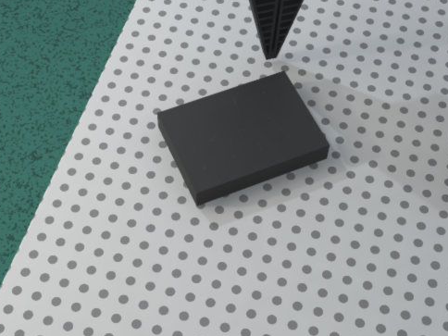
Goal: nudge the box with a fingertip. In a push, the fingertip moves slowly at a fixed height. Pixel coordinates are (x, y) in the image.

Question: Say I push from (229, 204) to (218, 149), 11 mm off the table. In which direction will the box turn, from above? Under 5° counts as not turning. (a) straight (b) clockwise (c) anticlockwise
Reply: b
